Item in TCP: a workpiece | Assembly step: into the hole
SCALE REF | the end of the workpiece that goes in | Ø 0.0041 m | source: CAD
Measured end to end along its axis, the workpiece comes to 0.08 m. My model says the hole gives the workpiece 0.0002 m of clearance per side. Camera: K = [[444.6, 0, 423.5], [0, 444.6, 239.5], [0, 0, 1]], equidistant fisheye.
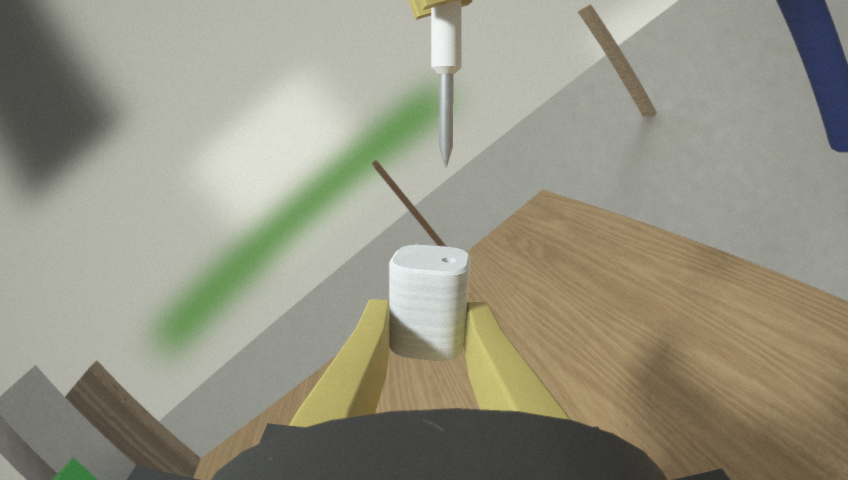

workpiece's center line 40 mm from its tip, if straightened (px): [450, 32]
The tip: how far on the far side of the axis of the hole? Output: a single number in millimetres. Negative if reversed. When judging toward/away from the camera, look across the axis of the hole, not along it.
0.2
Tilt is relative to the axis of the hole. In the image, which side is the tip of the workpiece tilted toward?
Right
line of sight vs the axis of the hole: 69°
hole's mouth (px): [448, 260]
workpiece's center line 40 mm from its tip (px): [446, 33]
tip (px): [445, 167]
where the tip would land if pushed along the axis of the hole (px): [441, 259]
